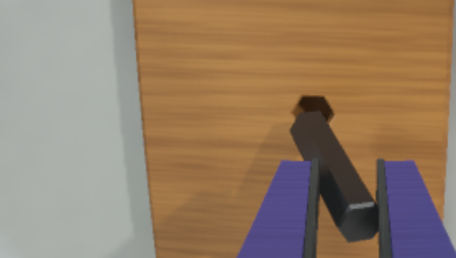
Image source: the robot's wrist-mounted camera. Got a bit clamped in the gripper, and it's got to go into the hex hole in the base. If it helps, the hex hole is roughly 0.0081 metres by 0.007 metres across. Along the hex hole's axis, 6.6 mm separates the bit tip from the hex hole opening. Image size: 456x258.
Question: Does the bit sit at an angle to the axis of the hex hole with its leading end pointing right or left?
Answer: left
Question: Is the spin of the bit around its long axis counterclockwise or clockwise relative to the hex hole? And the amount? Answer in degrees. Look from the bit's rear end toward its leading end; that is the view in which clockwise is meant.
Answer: 0°
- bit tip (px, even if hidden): (309, 127)
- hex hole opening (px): (313, 114)
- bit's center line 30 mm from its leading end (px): (356, 213)
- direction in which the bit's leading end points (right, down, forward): [-0.27, -0.36, 0.89]
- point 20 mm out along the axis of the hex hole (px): (296, 158)
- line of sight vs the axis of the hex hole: 23°
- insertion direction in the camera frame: [0.09, -0.31, 0.95]
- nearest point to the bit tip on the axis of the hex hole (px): (308, 127)
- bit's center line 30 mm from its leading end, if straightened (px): (280, 204)
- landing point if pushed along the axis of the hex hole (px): (313, 114)
